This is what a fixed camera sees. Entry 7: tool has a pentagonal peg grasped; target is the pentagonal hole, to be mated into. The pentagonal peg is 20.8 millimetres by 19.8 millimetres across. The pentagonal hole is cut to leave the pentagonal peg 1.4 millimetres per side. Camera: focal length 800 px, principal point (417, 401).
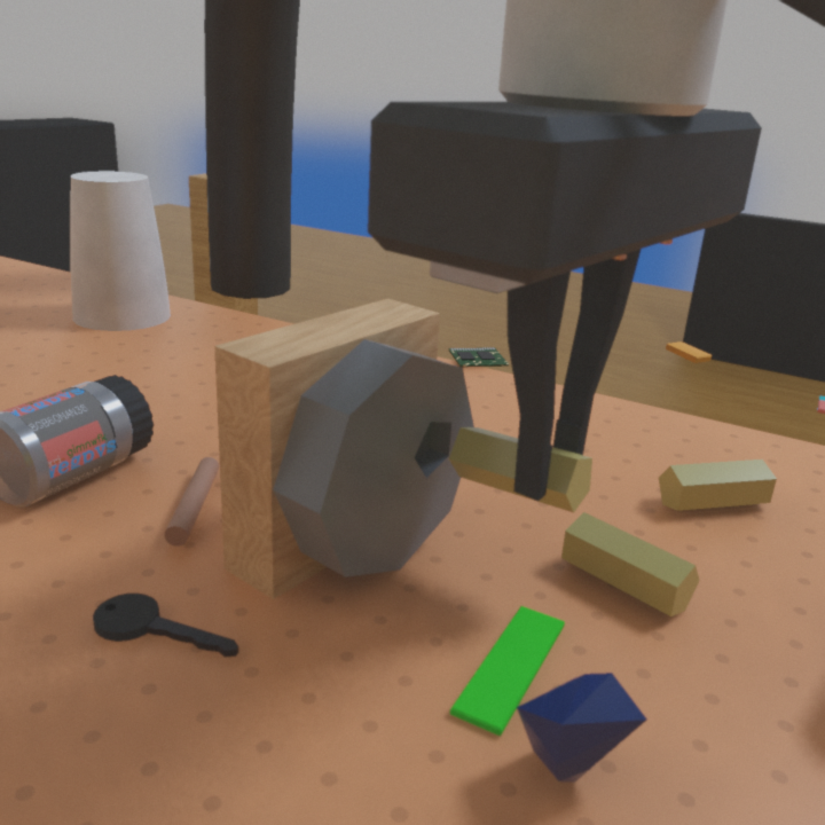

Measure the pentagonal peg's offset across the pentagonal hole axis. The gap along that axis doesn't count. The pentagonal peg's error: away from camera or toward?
Away from the camera.
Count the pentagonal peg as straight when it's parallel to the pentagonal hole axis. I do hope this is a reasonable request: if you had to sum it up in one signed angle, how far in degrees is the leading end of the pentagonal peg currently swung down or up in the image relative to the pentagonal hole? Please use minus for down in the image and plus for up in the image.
-5°
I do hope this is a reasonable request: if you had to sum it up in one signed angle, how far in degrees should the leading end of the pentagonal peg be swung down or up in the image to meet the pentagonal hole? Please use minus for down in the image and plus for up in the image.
+5°
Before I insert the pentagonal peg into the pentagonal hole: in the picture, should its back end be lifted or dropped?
Dropped
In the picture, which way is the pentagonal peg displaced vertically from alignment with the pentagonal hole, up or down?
Up
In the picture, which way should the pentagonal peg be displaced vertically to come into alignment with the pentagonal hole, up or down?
Down
